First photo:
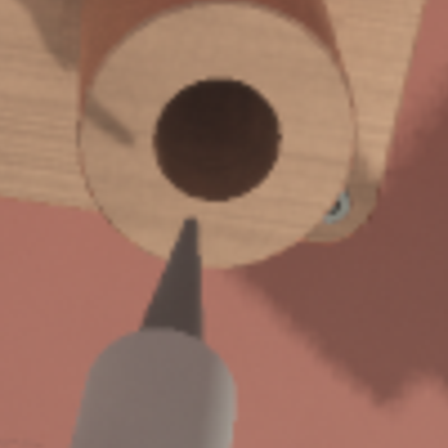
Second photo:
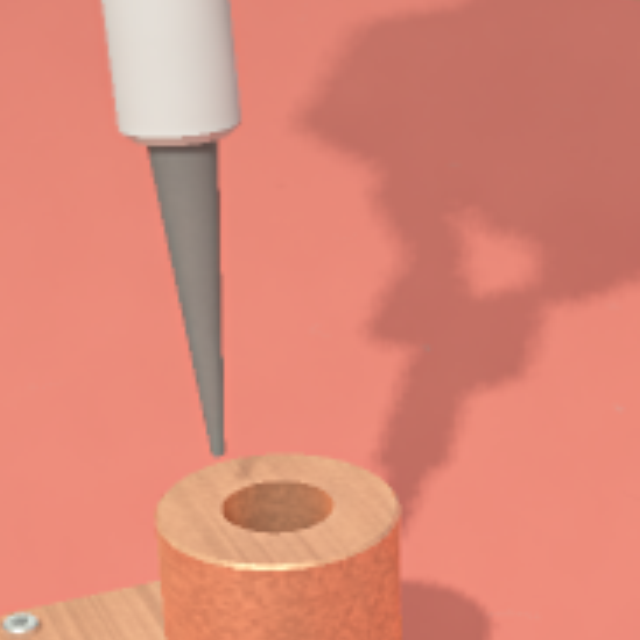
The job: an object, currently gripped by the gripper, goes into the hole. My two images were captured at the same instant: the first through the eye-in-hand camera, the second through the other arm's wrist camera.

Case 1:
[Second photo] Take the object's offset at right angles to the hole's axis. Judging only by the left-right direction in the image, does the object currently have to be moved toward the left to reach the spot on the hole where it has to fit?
No
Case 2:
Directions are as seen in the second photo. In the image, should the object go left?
No
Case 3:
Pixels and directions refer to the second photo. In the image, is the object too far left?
Yes
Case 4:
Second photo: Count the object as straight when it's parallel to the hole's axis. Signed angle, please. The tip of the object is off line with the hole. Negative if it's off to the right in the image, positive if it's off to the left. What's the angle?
-2.6°
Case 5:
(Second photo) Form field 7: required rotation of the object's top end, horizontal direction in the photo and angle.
Right, 2.6°
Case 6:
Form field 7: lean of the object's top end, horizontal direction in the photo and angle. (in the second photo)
Left, 2.6°
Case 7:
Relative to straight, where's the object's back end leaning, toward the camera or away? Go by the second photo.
It's leaning away from the camera.
